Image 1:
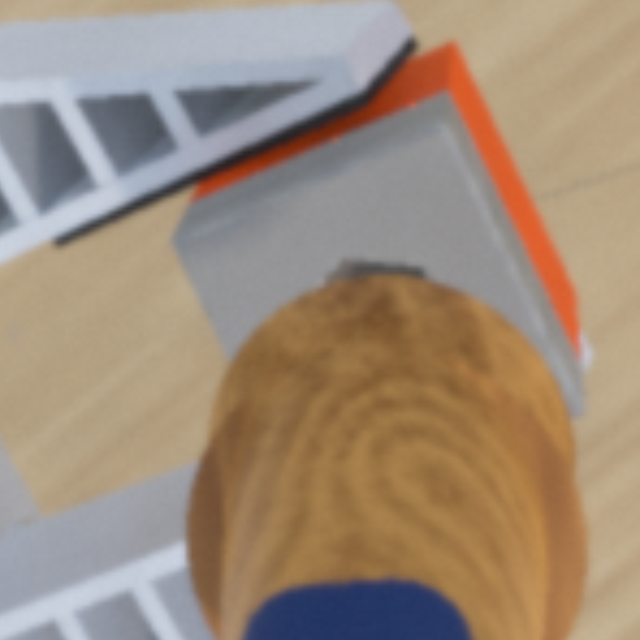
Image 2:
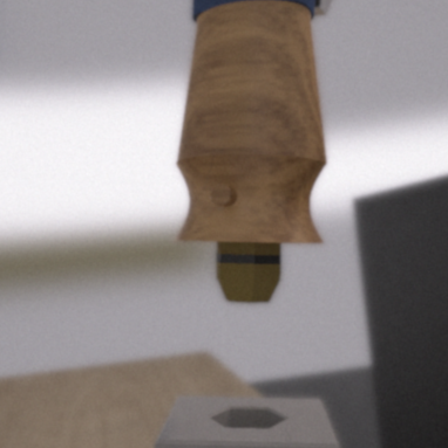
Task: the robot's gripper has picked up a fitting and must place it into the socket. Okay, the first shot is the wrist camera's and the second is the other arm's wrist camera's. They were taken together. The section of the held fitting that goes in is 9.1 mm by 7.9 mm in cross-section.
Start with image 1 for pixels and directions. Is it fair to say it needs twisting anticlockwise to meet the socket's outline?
Yes
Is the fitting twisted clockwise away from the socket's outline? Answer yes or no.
Yes
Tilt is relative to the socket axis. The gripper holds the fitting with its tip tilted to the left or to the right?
The tip is tilted to the left.
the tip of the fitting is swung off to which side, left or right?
left
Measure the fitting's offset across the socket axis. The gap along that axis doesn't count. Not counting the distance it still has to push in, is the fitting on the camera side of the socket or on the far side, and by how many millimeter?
On the camera side, 1.2 mm.
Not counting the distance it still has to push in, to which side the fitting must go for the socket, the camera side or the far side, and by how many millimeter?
To the far side, 1.2 mm.
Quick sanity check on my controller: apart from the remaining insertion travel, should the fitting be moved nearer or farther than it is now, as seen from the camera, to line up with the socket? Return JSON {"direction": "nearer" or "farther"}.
{"direction": "farther"}
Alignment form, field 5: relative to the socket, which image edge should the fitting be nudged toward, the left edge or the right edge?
Left edge
